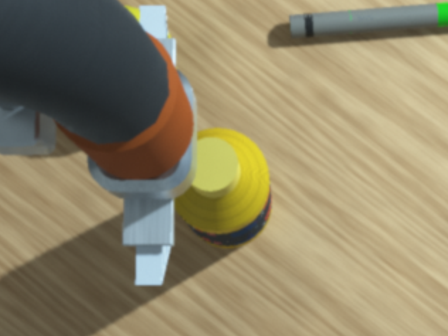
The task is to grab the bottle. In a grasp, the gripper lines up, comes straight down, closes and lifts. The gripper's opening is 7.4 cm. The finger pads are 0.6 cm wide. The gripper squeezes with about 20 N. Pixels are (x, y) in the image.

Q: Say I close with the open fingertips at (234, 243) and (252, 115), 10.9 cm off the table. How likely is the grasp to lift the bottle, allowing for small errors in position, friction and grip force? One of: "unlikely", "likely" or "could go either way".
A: could go either way
